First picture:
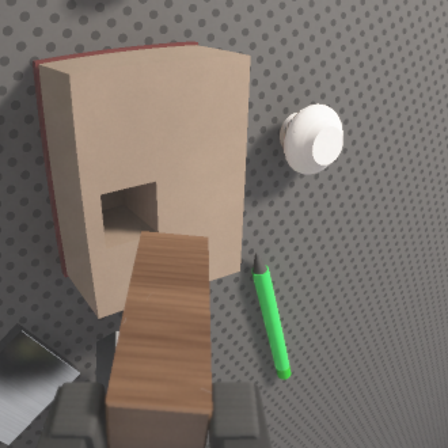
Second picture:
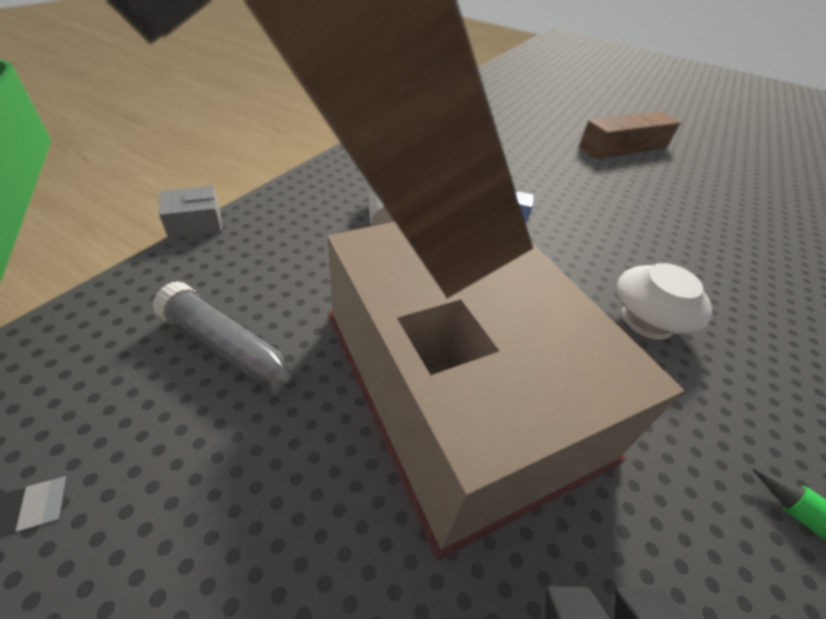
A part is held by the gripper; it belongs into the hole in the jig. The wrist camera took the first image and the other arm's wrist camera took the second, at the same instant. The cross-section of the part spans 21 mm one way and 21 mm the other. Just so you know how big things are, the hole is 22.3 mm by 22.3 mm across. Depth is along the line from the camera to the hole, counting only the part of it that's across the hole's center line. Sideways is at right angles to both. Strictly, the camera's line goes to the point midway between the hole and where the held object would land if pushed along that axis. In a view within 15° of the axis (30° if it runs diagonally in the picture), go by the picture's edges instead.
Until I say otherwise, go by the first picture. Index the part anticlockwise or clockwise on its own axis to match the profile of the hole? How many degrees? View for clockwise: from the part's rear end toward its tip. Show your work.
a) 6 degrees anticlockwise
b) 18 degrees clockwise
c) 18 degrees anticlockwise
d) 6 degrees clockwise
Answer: Across its tip, its midline runs from (141, 259) to (202, 264)
Matched to the hole, that would run from (141, 262) to (203, 261)
So it's rolled about 6° clockwise
=> a
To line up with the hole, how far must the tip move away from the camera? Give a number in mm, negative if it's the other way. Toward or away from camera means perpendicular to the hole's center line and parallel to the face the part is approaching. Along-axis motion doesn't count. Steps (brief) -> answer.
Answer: The first picture: tip at (172, 261), hole at (130, 215)
The second picture: tip at (470, 244), hole at (447, 334)
Let g be the gap along the axis, d the offset away from the first picture's camera, and s the offset downward in the first picture
s ≈ 2.5 mm
In the first picture it looks 20.1 mm out along the axis: 0.55 g + 0.84 d - 0.01 s = 20.1
In the second picture it looks 21.1 mm out along the axis: 0.66 g - 0.17 d - 0.73 s = 21.1
Solving: g = 35.0 mm, d = 1.0 mm
=> -1.0
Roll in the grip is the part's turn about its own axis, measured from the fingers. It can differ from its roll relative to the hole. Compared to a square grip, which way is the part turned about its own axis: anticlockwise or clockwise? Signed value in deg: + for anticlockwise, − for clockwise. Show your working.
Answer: Across its tip, its midline runs from (141, 259) to (202, 264)
Square in the fingers, that would run from (141, 262) to (203, 261)
So it's rolled about 6° clockwise
=> -6
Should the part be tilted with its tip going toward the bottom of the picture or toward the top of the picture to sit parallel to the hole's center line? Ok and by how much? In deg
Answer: down, 23 degrees
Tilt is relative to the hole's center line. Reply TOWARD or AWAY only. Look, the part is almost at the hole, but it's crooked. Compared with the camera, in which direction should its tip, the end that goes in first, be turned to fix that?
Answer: TOWARD
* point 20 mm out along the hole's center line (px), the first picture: (154, 235)
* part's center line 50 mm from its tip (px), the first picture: (162, 363)
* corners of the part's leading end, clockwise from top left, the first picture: (143, 232), (206, 237), (199, 290), (140, 285)
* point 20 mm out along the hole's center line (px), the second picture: (458, 283)
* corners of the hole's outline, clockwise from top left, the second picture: (396, 317), (460, 299), (500, 351), (430, 375)
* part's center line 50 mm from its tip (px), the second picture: (364, 32)
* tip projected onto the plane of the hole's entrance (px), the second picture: (447, 341)
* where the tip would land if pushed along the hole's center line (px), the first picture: (128, 222)
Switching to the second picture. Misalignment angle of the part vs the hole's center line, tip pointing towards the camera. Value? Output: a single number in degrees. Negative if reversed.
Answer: -20
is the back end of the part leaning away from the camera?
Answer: no
